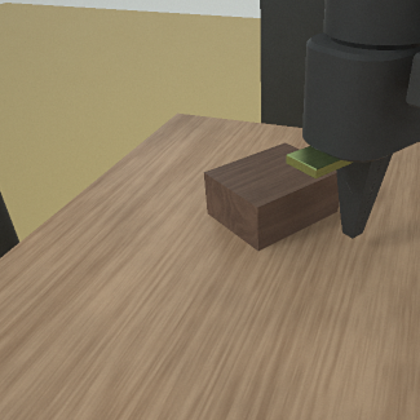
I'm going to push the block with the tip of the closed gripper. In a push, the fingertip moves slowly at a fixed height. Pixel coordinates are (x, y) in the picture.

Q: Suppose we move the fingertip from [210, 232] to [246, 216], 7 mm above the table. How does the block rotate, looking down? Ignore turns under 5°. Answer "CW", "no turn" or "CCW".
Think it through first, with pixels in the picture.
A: In the picture, it goes mostly right.
The center of mass is at [272, 192]. Projected to the push's height, it's at [272, 205].
The push's line passes through the center of mass.
Pushing right, through the center of mass, slides it with almost no turn.
Answer: no turn
